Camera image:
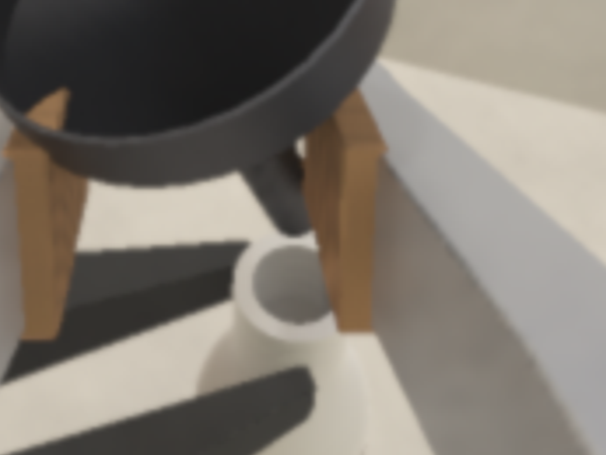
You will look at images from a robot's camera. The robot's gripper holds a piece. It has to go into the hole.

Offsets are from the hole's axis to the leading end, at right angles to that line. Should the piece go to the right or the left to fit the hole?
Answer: It should go to the right.

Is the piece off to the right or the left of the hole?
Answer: It's off to the left.

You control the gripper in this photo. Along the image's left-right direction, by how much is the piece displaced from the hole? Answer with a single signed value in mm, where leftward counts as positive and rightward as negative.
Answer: +1 mm

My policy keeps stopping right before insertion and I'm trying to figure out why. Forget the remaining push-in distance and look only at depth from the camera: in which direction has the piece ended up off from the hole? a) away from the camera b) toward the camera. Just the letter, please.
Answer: a

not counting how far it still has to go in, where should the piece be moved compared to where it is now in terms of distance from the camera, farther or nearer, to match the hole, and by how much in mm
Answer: nearer, 5 mm

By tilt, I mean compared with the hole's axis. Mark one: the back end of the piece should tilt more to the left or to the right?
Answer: right

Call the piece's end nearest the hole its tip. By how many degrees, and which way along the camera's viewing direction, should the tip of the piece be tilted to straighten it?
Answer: 9° toward the camera

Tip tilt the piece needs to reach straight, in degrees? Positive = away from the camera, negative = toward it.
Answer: -9°

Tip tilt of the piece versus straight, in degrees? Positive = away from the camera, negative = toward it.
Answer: +9°
